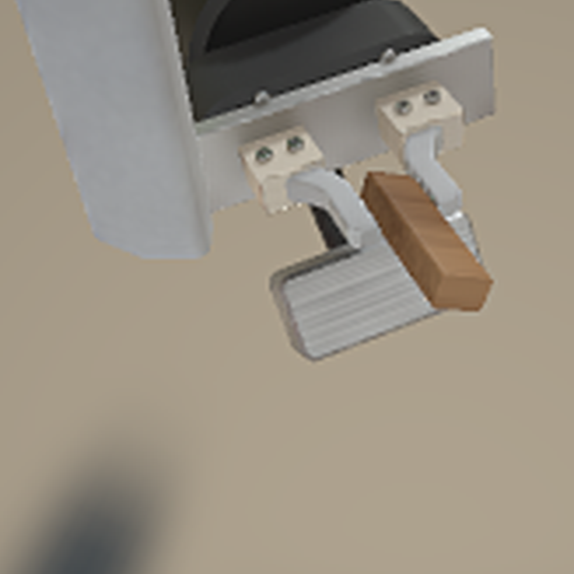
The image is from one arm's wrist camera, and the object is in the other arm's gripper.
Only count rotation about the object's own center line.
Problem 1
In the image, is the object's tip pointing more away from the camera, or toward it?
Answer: toward
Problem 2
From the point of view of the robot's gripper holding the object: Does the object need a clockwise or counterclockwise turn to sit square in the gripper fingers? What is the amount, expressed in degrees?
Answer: 27 degrees clockwise
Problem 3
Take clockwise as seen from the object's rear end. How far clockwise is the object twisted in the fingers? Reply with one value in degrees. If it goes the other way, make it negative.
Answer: -27
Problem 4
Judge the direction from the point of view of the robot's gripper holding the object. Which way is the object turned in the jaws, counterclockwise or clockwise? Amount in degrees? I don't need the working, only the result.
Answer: 27 degrees counterclockwise
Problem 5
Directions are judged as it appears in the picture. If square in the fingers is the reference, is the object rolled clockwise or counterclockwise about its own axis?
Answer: clockwise
